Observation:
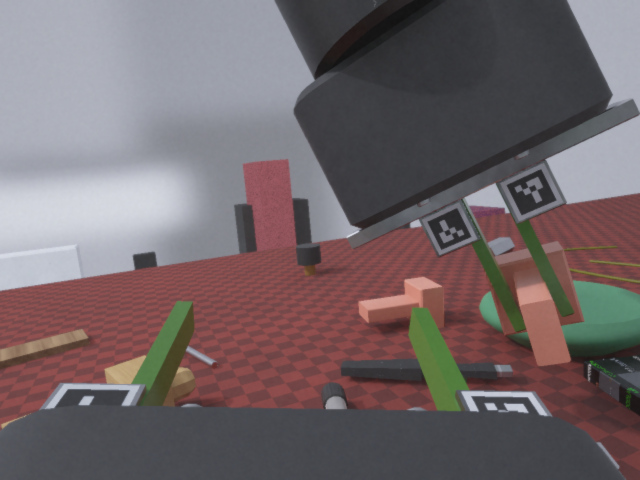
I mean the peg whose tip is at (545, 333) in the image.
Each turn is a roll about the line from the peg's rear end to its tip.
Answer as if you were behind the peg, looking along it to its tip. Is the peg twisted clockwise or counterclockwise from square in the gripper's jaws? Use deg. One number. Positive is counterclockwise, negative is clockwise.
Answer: +9
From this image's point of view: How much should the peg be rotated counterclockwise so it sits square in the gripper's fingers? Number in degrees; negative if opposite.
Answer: +9
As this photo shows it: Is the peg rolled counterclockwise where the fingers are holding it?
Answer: No
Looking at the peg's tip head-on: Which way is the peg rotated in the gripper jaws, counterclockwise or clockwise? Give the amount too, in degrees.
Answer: Clockwise, 9°
